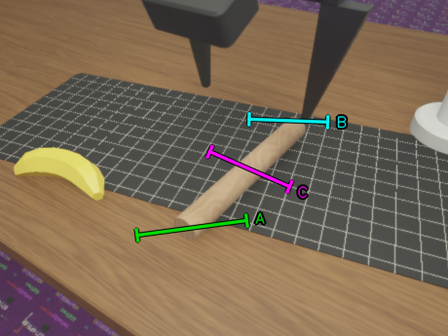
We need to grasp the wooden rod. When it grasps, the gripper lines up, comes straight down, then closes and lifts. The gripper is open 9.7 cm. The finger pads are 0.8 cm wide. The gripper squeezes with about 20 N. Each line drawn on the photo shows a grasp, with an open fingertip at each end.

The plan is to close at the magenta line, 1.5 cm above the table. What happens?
It's held firmly, and lifts cleanly.
